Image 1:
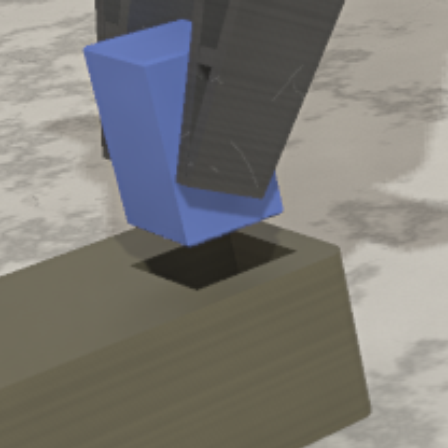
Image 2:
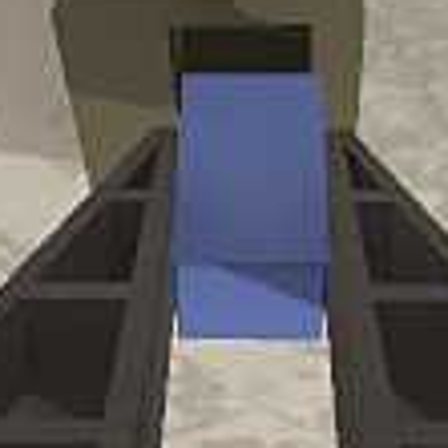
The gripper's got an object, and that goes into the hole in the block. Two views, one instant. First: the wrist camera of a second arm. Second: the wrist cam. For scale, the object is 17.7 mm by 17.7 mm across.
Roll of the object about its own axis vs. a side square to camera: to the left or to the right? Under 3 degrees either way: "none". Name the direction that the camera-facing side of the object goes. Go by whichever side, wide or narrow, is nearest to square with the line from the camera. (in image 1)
right

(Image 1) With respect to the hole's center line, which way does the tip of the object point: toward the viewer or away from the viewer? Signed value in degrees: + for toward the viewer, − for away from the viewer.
0

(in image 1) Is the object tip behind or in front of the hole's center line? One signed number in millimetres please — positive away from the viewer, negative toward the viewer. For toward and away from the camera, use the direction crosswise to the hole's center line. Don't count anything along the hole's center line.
-1.4

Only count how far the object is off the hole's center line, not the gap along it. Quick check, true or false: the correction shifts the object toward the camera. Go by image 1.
False
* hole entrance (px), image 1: [213, 258]
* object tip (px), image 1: [206, 220]
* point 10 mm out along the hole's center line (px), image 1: [199, 199]
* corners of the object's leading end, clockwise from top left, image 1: [132, 225], [221, 194], [279, 214], [189, 247]
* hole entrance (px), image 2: [242, 74]
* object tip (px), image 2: [251, 115]
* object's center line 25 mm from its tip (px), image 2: [250, 278]
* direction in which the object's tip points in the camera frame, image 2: [0.01, -0.76, 0.65]
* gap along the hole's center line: 7.0 mm
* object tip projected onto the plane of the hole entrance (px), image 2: [252, 76]
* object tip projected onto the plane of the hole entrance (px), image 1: [215, 261]

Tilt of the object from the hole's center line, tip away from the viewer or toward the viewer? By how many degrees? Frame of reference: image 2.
0 degrees
